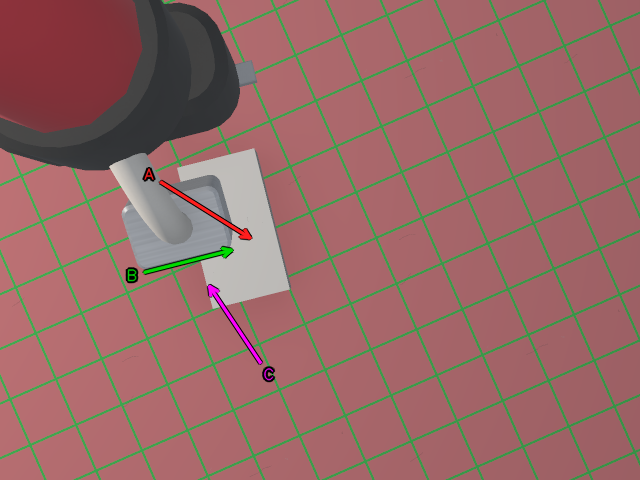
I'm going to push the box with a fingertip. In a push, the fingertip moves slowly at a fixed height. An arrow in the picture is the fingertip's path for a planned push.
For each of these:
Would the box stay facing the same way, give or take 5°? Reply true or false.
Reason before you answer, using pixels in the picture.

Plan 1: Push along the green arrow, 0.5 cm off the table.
Center of mass: [235, 228]
Path: [144, 272] to [231, 250]
Looking along the push, its line passes 1.1 cm right of the center of mass.
Pushing on the right turns it counterclockwise.
Answer: false
